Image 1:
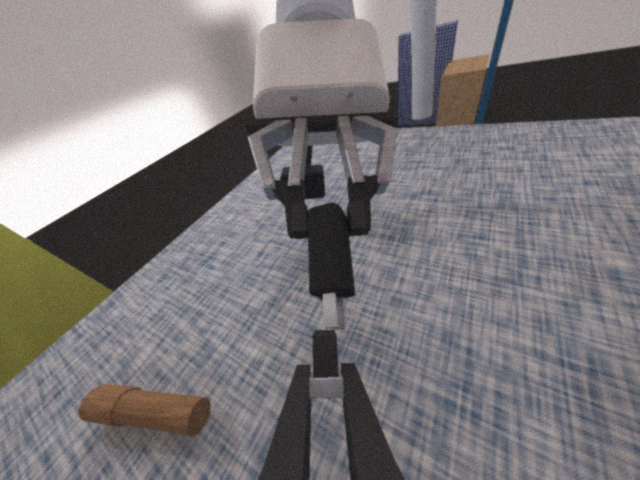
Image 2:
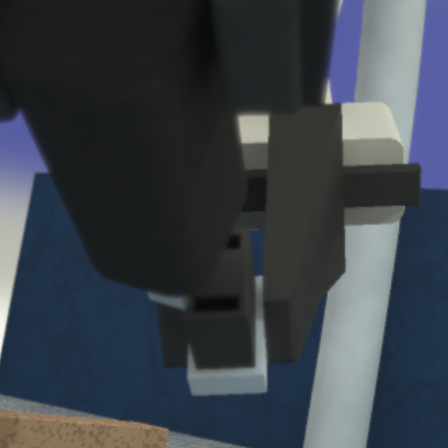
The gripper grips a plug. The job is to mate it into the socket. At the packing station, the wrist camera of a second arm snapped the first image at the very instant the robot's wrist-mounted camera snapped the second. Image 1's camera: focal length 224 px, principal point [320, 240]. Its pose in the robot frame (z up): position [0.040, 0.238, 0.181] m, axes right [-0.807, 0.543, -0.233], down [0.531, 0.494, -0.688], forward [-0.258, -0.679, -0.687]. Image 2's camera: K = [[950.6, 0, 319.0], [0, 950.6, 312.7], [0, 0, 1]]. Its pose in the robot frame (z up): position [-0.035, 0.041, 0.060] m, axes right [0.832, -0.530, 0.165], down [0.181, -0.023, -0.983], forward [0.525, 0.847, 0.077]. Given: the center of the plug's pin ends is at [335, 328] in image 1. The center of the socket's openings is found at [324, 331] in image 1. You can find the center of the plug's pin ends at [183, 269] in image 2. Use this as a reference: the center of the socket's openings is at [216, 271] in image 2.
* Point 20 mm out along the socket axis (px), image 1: [322, 289]
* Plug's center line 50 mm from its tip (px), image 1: [329, 235]
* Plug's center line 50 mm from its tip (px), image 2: [129, 78]
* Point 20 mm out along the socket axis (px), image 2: [202, 196]
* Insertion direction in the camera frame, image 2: [0.02, 0.54, 0.84]
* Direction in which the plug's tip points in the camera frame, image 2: [0.00, 0.42, 0.91]
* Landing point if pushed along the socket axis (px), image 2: [184, 273]
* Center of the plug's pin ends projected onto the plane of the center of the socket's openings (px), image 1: [335, 331]

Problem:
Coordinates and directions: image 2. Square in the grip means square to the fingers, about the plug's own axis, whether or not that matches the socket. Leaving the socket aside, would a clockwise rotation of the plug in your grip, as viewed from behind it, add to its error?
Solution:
Yes

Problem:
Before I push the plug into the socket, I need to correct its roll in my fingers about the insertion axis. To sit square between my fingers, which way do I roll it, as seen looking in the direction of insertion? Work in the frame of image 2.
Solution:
Counterclockwise

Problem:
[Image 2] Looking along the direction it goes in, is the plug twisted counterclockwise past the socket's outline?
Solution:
No.

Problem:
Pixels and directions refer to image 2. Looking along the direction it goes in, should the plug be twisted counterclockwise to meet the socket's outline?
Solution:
Yes.

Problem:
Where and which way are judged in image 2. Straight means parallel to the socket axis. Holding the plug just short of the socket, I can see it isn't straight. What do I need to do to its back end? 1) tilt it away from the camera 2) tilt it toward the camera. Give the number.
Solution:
1

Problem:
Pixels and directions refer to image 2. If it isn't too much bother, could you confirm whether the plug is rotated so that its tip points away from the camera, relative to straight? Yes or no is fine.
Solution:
Yes

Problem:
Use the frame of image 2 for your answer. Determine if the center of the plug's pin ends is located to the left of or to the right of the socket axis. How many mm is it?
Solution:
Left, 5.4 mm

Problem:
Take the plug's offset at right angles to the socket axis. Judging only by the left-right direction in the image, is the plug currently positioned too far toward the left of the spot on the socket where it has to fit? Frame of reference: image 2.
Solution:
Yes
